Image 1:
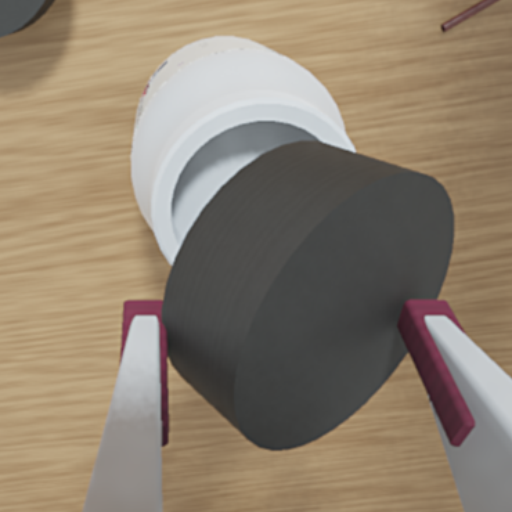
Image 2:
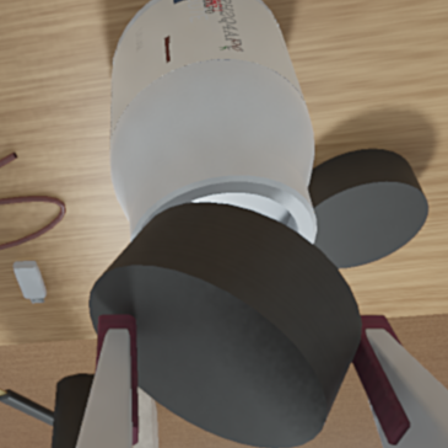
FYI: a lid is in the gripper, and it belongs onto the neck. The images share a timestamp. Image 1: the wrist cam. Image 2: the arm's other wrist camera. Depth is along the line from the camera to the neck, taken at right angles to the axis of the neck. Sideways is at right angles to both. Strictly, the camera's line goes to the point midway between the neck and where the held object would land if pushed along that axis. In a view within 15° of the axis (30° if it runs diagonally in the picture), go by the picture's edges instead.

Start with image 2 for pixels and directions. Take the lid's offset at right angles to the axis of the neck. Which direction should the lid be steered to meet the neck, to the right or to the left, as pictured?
It should be steered to the left.

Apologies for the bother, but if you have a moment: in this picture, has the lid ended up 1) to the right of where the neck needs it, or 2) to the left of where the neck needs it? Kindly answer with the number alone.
1

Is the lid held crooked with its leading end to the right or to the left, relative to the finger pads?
right
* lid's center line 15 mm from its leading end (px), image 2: (205, 348)

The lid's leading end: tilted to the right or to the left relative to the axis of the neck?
right

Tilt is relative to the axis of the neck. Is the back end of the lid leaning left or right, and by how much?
Left, 31°
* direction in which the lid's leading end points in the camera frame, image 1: [-0.55, -0.46, 0.70]

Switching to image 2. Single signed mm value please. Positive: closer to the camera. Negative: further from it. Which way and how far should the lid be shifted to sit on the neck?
-6.1

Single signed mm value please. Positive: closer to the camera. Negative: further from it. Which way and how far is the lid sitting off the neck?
6.1
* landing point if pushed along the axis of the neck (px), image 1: (254, 235)
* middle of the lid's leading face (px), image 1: (271, 277)
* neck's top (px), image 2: (220, 250)
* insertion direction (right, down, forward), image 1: [0.00, -0.51, 0.86]

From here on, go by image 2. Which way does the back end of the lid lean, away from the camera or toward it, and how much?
Toward the camera, 12 degrees.

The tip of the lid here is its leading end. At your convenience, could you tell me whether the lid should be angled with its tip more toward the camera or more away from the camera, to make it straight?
Toward
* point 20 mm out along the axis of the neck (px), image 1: (274, 246)
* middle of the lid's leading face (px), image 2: (235, 301)
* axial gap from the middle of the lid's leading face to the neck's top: 21.0 mm
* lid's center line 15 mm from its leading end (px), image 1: (330, 311)
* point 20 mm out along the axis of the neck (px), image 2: (230, 313)
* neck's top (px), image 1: (257, 210)
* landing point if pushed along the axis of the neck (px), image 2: (225, 233)
